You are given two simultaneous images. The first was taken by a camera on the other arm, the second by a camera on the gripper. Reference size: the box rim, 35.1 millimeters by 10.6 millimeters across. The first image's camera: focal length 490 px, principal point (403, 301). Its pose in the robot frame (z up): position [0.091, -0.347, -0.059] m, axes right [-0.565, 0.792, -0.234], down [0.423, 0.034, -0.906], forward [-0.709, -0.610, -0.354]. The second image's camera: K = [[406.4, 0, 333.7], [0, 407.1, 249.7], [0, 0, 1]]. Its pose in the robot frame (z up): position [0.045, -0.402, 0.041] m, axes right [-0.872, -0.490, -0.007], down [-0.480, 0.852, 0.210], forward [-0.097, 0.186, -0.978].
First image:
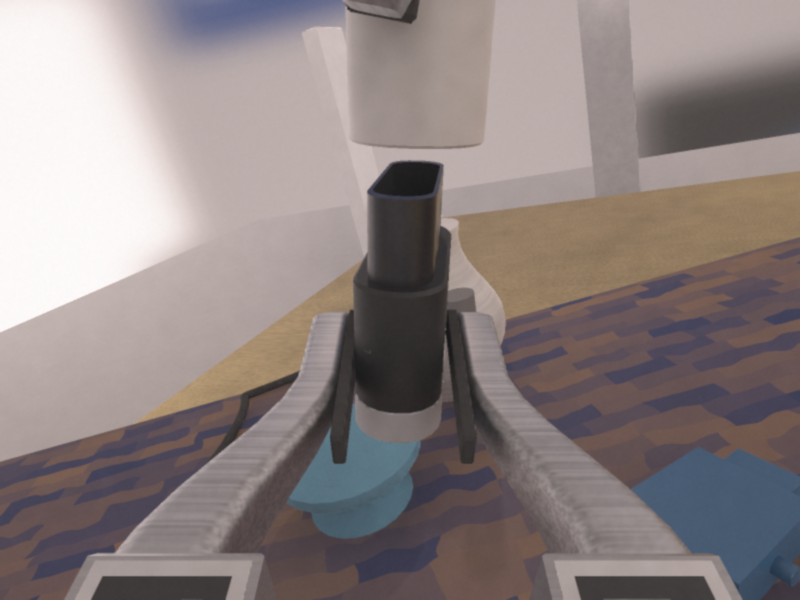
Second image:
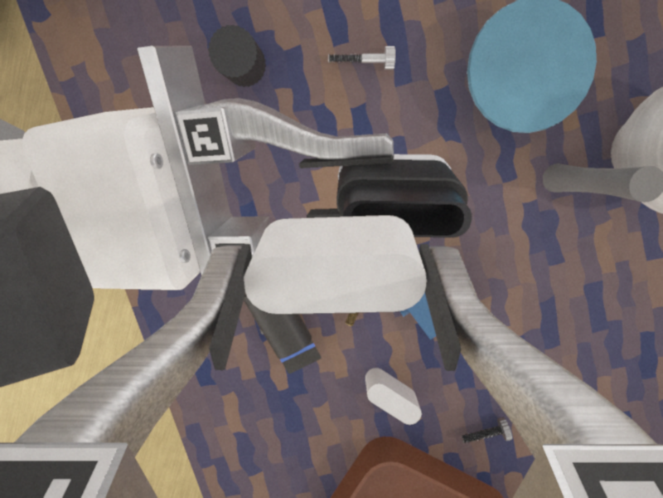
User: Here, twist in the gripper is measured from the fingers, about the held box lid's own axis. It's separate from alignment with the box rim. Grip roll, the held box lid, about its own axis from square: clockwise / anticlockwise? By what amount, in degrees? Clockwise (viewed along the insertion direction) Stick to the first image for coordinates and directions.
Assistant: anticlockwise, 3°

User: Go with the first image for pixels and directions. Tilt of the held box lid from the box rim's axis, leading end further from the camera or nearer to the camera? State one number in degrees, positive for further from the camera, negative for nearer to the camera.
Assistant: 0

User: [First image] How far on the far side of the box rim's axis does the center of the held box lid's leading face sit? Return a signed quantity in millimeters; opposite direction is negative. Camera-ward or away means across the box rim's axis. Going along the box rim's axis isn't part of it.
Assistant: -19.0

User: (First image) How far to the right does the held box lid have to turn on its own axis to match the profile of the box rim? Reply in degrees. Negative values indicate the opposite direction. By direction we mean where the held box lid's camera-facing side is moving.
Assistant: -3

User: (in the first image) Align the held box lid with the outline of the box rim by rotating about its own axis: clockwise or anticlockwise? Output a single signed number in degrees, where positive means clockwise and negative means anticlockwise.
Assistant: 3

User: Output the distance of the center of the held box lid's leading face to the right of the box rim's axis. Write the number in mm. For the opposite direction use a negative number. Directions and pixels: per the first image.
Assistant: 1.2

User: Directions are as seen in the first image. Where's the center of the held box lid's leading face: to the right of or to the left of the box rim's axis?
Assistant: right
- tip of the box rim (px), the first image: (410, 176)
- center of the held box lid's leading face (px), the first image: (419, 129)
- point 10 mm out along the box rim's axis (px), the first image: (411, 114)
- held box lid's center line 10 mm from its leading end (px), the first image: (422, 41)
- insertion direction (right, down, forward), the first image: [-0.02, 0.91, 0.42]
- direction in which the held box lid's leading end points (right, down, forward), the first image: [-0.02, 0.91, 0.41]
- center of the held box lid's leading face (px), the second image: (337, 242)
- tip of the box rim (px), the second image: (406, 219)
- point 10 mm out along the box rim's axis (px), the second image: (411, 234)
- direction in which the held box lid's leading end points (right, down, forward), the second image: [0.03, -0.45, 0.89]
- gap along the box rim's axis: 9.5 mm
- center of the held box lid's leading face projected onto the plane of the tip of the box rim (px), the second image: (338, 227)
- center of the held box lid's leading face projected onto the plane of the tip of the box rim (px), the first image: (417, 202)

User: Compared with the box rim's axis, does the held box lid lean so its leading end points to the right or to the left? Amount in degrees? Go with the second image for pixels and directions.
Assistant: 0°

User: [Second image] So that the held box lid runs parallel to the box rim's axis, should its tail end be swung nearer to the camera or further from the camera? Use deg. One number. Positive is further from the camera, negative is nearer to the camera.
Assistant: 0

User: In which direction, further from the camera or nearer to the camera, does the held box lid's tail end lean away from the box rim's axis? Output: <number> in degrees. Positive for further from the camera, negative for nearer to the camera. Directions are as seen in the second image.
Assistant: 0
